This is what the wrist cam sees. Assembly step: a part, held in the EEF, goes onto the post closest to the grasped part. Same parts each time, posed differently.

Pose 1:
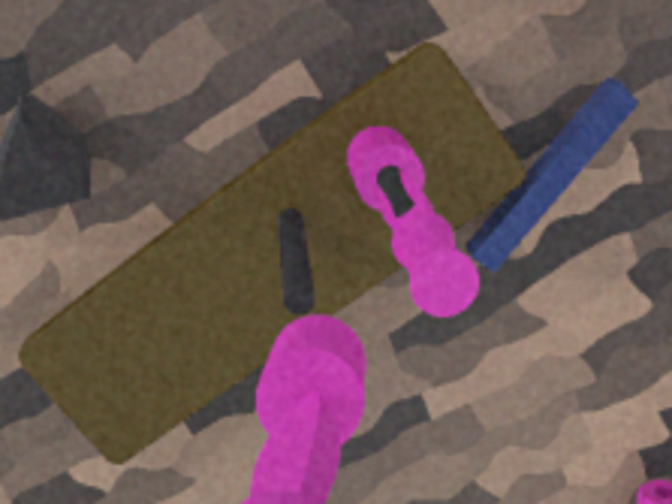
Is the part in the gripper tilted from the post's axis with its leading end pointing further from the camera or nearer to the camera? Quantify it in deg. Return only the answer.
9° further
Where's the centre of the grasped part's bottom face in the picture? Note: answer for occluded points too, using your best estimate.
(318, 360)
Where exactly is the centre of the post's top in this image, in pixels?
(299, 301)
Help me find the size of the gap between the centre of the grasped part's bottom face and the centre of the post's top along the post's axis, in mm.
30.4

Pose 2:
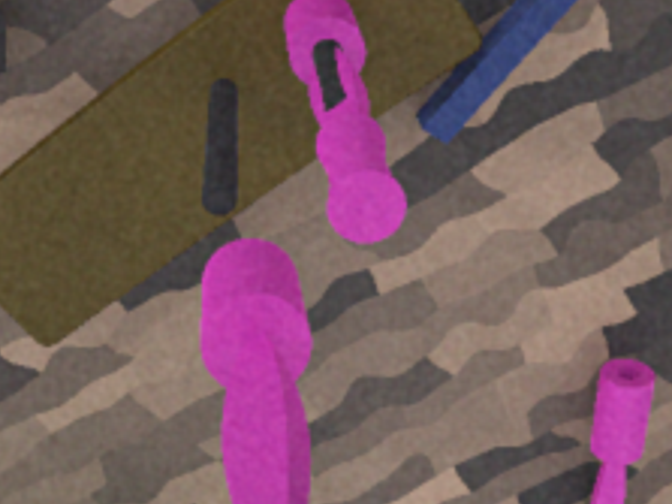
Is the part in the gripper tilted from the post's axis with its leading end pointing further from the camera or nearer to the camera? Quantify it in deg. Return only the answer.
8° further
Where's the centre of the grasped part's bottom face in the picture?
(250, 283)
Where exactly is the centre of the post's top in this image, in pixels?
(219, 201)
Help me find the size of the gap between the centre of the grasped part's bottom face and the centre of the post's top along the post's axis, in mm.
20.2
